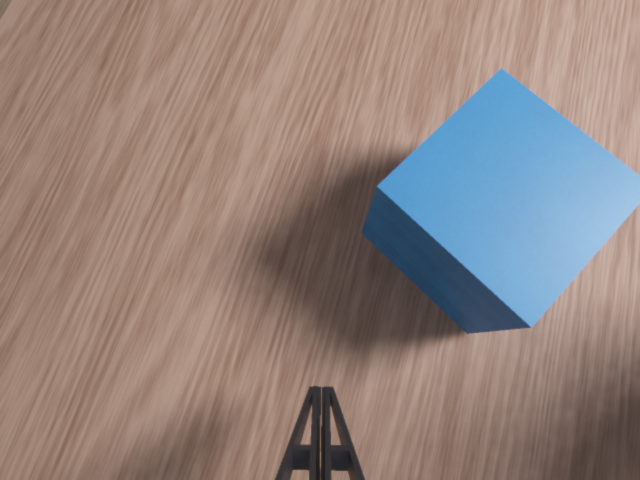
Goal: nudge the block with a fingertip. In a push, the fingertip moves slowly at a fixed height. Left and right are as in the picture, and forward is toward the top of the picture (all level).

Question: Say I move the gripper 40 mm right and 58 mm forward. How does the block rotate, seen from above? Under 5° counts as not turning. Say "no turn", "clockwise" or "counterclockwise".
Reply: clockwise

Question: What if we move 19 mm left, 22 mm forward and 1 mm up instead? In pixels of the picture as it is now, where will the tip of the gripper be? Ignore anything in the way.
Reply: [265, 323]
